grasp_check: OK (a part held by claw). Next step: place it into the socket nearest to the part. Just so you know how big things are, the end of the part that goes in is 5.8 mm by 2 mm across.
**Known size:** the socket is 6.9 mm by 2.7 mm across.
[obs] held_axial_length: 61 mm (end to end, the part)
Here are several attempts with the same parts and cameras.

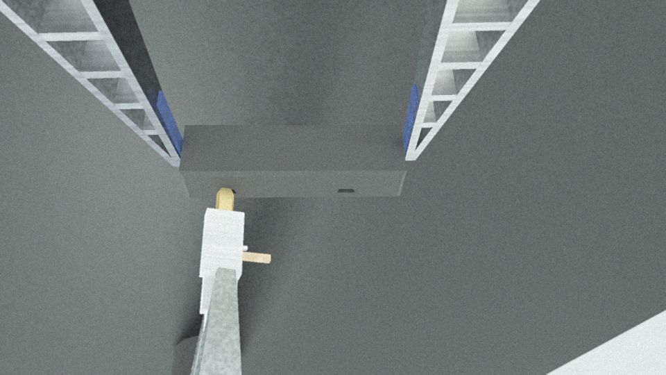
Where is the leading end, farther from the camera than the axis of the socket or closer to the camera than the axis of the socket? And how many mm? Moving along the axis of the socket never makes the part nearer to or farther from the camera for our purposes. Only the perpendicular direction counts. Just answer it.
Closer, 3.0 mm
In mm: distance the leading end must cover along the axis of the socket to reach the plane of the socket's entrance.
0.8 mm

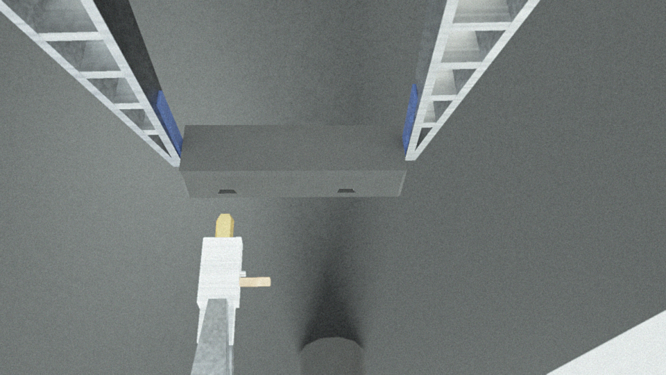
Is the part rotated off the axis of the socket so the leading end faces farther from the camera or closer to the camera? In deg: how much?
0°
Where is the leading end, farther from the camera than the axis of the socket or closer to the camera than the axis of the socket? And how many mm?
0.0 mm
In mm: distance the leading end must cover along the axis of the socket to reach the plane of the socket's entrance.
9.2 mm
